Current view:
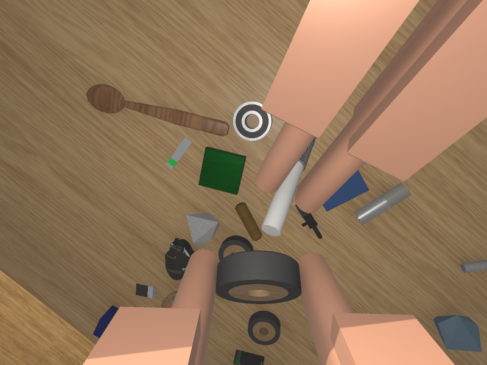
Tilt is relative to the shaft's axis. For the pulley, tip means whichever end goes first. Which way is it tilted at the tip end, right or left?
left
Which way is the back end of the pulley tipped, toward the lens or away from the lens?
Toward the lens
